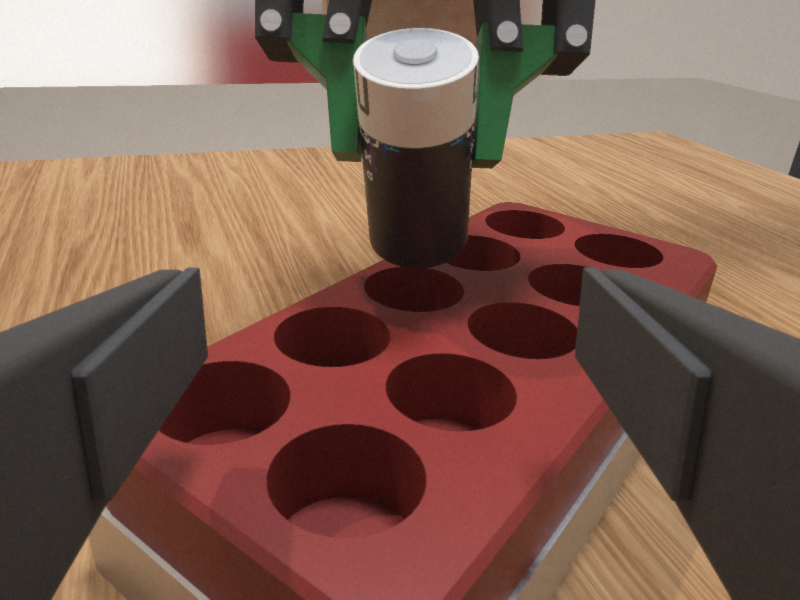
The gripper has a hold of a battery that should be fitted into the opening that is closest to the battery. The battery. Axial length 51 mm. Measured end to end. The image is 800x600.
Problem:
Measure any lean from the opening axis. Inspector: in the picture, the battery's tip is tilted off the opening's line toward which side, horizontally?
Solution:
Right

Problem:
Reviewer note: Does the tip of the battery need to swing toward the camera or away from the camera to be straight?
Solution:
The tip needs to swing 20° toward the camera.

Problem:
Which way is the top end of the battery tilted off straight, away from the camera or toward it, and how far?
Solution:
Toward the camera, 20 degrees
